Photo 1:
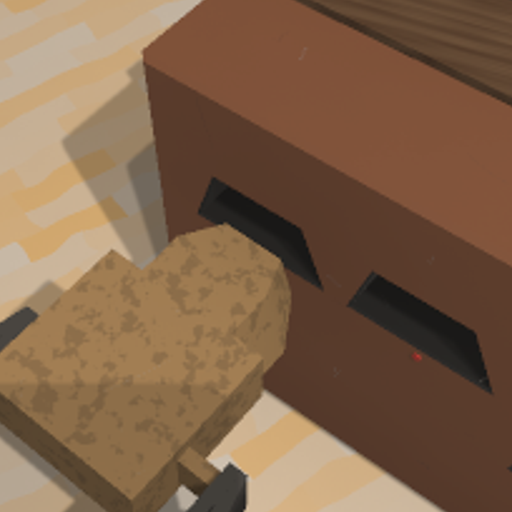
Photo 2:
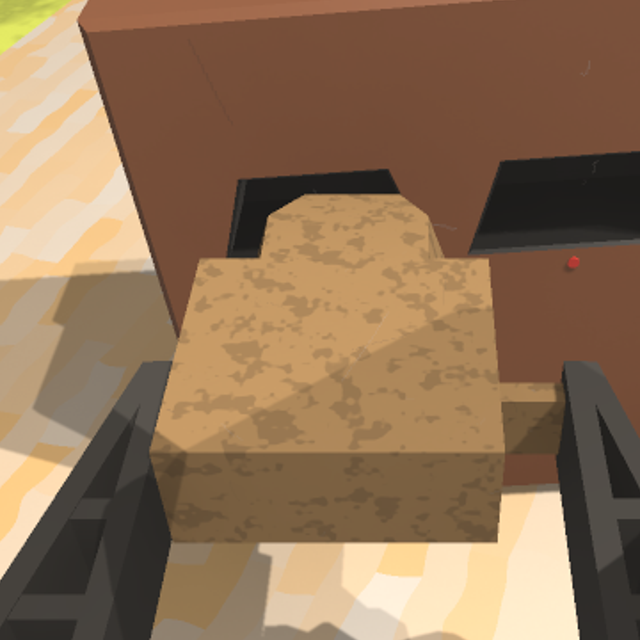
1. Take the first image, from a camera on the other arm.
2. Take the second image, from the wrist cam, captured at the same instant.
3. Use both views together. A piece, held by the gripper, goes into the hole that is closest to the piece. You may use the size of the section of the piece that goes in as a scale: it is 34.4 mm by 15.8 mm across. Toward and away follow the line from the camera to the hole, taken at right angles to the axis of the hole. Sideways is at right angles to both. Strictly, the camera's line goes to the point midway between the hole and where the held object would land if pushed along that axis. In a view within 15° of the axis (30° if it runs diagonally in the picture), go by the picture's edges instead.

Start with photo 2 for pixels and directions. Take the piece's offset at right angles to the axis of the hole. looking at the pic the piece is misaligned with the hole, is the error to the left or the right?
to the right
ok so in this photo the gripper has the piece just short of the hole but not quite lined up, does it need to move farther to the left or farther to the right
farther to the left
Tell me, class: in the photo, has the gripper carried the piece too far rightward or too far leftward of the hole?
It has carried it too far rightward.
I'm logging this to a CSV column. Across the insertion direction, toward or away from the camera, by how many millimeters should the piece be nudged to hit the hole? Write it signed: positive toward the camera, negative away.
-7
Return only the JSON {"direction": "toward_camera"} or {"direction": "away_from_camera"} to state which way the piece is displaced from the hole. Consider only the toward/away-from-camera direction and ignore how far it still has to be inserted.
{"direction": "toward_camera"}
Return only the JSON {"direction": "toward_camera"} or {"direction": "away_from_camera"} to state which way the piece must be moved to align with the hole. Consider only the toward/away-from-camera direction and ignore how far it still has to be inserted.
{"direction": "away_from_camera"}
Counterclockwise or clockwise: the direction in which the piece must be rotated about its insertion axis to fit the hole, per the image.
counterclockwise
